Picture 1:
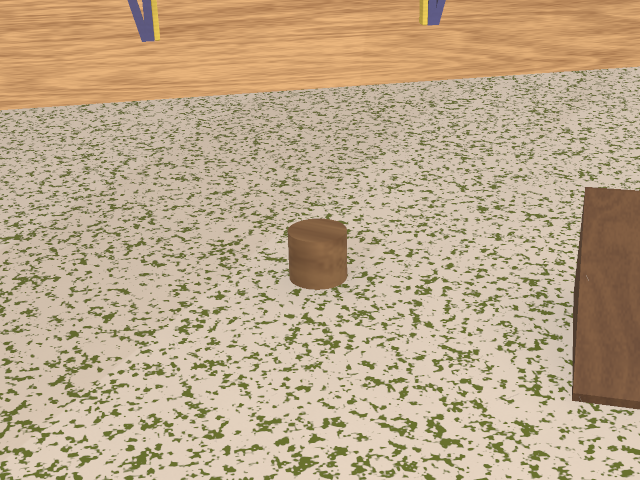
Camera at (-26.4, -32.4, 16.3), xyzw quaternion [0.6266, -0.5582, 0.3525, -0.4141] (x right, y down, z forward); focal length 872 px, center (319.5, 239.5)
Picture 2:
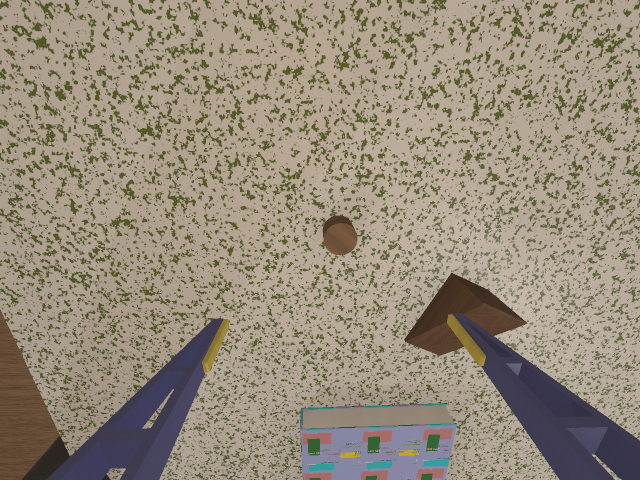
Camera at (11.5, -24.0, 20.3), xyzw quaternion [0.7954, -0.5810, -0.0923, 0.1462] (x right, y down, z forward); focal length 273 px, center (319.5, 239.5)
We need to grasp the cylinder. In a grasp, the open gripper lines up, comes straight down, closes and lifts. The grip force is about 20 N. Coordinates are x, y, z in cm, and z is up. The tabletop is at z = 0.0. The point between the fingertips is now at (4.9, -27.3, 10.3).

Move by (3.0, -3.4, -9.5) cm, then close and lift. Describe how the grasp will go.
A finger catches its edge, and pushes it aside.

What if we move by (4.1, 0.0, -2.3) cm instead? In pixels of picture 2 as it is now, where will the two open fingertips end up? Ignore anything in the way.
(261, 219) and (464, 217)

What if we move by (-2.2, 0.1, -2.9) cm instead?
(233, 321) and (403, 317)

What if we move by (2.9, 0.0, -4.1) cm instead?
(262, 231) and (436, 228)

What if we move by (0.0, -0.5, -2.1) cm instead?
(250, 298) and (435, 295)
